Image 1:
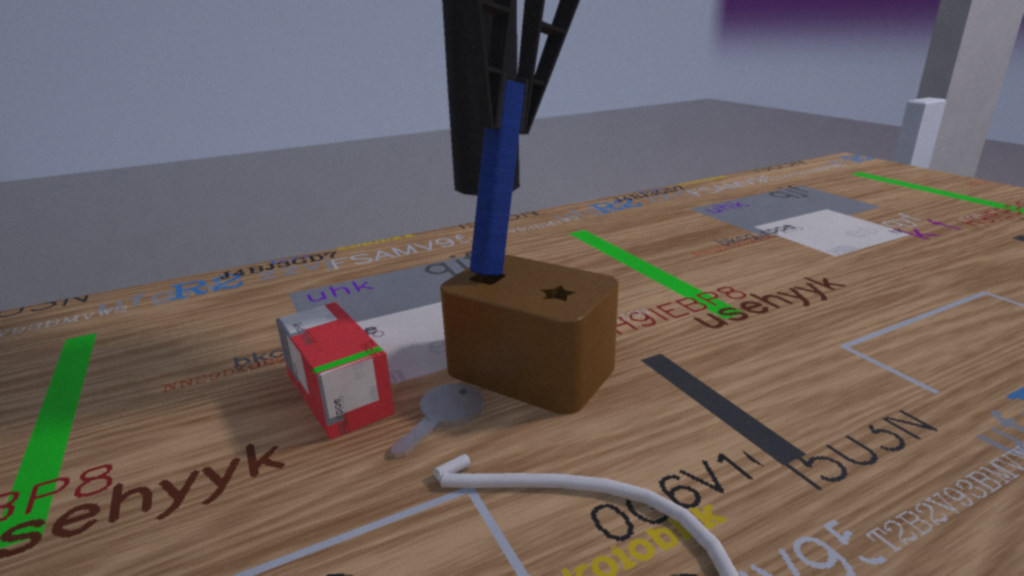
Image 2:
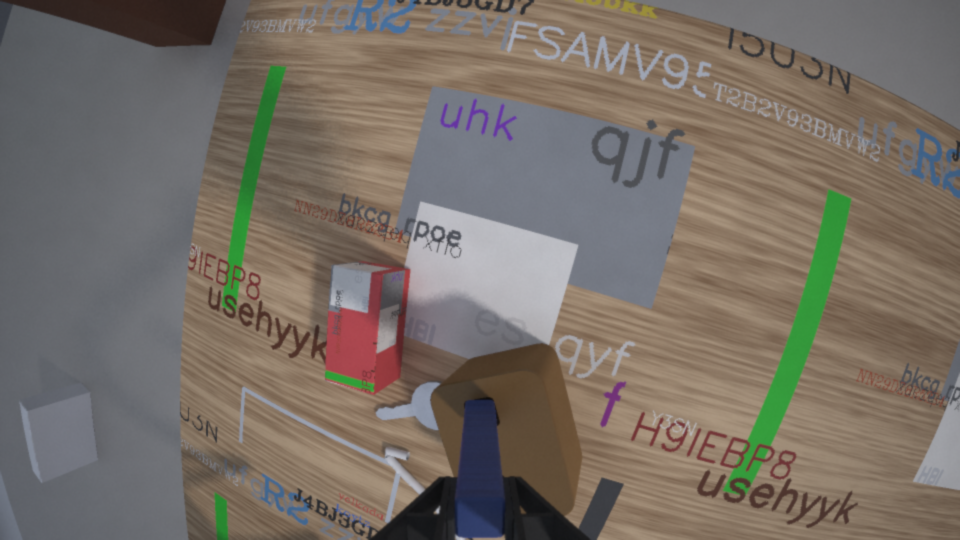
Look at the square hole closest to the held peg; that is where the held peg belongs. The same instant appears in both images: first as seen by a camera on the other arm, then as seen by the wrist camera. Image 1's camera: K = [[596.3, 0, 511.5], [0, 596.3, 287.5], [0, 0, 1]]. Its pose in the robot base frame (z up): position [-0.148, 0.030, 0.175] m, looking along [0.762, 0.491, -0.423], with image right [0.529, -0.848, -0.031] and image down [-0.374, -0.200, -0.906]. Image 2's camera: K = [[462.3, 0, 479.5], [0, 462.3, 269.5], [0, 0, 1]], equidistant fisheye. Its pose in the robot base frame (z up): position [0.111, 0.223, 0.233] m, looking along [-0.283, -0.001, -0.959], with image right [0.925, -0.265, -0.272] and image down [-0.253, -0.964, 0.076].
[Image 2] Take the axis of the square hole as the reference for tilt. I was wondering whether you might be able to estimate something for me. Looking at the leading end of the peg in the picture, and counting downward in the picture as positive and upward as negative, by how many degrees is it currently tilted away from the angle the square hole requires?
+4.5°
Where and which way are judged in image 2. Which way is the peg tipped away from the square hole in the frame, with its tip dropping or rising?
dropping
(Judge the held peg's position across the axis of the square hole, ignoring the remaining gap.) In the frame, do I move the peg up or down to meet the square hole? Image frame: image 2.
down
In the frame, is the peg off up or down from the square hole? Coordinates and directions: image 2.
up
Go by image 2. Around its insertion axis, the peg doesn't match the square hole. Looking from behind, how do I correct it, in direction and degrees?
Counter-clockwise by 15.3°
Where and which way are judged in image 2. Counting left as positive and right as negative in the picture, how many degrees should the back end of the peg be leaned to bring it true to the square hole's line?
15.8°
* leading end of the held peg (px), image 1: (485, 273)
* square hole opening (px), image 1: (487, 277)
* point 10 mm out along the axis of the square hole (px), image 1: (486, 256)
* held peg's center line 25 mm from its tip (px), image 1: (492, 216)
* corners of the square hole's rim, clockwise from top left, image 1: (467, 279), (483, 269), (507, 274), (491, 285)
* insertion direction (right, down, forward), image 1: [0.03, 0.91, 0.42]
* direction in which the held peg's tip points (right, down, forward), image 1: [-0.12, 0.97, 0.19]
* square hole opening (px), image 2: (481, 413)
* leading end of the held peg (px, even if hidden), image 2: (479, 413)
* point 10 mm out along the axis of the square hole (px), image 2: (474, 423)
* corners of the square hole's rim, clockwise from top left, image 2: (462, 401), (492, 395), (501, 425), (471, 430)
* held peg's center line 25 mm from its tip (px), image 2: (479, 435)
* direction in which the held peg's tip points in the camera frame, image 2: [0.00, 0.00, 1.00]
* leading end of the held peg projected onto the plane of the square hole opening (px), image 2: (481, 411)
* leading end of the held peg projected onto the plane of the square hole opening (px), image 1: (486, 276)
